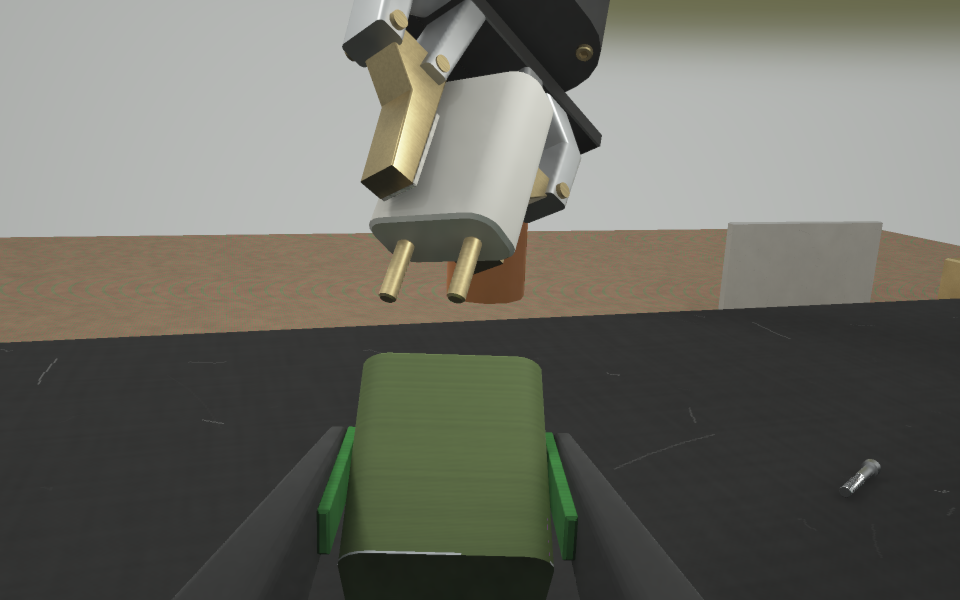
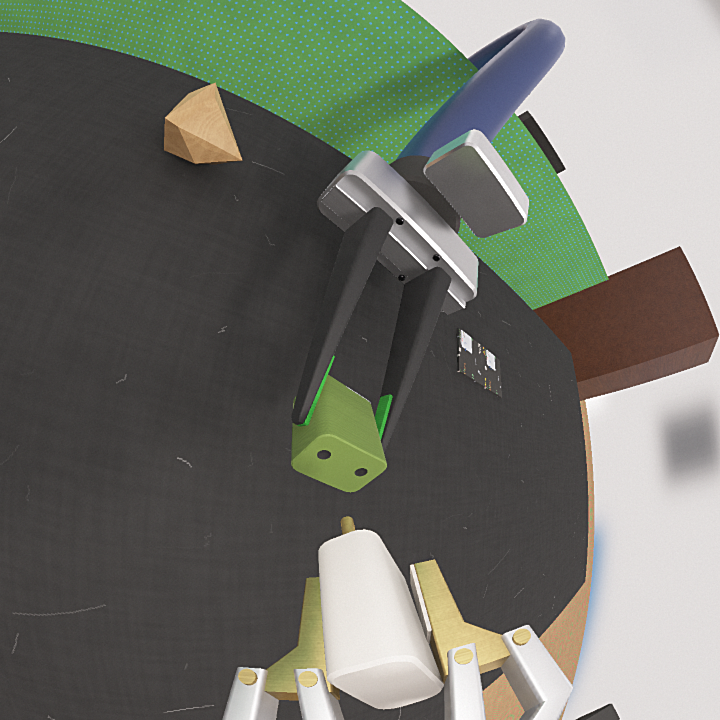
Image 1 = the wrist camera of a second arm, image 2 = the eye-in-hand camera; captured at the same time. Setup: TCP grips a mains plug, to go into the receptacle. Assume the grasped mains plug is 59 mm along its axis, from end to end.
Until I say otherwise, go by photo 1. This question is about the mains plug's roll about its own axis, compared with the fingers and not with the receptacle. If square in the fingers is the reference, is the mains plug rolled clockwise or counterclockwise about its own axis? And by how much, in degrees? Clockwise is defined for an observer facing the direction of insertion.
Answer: 16 degrees counterclockwise

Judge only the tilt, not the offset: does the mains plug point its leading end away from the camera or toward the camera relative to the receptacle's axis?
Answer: away

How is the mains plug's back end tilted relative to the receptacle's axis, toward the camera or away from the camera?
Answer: toward

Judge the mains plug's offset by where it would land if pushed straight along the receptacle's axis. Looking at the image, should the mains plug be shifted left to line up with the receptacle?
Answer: No

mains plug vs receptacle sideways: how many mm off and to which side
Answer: 8.1 mm, left

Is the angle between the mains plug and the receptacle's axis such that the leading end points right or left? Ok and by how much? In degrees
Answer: 13 degrees left

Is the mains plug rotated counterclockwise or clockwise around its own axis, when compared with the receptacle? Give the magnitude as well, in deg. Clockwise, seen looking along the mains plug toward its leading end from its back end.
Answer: 27 degrees clockwise

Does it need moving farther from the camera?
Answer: No.

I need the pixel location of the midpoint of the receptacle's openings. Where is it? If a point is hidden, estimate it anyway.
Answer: [454, 383]

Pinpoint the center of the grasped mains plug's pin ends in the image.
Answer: [420, 299]

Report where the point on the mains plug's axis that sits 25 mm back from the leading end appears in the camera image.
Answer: [449, 210]

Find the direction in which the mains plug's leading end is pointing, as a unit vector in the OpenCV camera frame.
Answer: [-0.26, 0.87, -0.43]

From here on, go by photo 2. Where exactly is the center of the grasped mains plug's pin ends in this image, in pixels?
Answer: [357, 537]

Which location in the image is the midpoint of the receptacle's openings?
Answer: [343, 464]

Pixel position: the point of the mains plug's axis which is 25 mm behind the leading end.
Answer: [368, 589]

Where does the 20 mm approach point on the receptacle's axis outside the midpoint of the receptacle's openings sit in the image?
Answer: [349, 506]

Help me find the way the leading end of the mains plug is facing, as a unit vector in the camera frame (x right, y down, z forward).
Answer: [-0.14, -0.17, 0.98]

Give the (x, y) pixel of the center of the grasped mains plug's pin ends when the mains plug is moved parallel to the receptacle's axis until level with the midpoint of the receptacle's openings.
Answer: [348, 479]

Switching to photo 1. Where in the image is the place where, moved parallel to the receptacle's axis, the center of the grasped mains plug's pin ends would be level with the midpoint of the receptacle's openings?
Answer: [412, 400]

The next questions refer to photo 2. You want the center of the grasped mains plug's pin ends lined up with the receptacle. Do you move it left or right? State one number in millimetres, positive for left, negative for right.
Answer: 1.4
